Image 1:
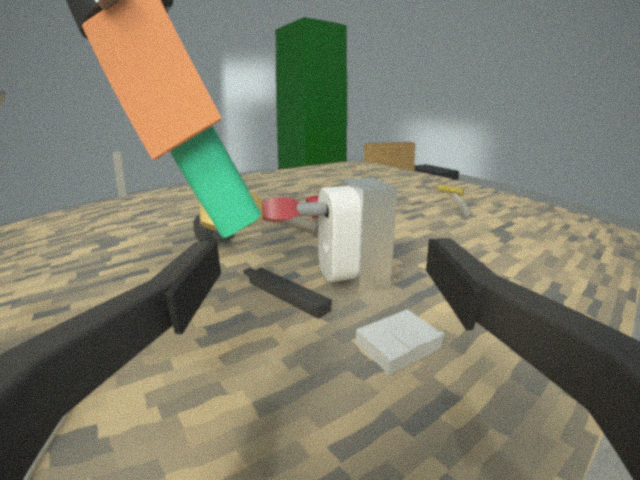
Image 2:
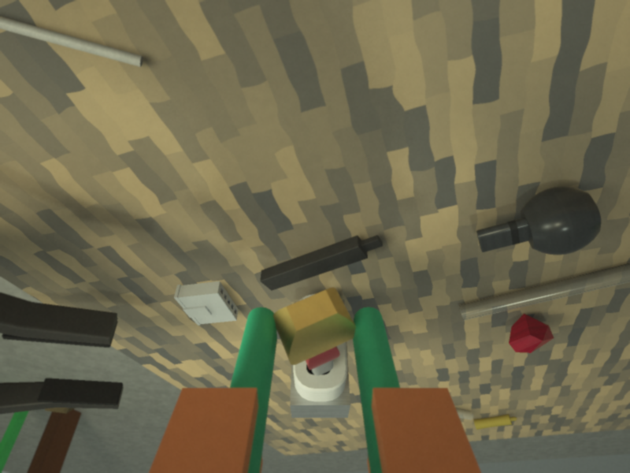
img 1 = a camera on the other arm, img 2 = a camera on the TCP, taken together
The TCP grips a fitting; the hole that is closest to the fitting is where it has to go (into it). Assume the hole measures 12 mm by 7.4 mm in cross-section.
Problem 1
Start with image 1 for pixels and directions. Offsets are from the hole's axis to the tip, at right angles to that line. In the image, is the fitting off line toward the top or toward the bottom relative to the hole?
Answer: Toward the top

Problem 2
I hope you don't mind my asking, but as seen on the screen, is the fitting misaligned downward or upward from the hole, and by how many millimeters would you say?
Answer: Upward, 0.8 mm

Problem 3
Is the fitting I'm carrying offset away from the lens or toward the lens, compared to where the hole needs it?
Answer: It's offset away from the lens.

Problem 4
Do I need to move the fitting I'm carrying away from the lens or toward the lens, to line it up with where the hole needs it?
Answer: I need to move it toward the lens.

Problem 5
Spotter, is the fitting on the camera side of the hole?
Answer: No

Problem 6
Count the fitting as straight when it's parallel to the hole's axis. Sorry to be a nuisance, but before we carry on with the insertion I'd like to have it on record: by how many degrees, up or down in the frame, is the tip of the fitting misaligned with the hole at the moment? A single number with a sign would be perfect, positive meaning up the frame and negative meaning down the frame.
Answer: -4.1°

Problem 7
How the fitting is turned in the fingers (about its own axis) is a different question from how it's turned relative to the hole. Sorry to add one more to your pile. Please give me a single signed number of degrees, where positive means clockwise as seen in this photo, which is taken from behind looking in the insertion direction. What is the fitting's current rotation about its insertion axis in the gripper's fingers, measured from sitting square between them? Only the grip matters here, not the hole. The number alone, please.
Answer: -23.5

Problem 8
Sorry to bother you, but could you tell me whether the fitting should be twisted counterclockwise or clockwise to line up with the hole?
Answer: Clockwise

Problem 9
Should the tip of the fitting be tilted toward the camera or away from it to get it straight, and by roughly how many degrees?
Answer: Toward the camera, 5.8°
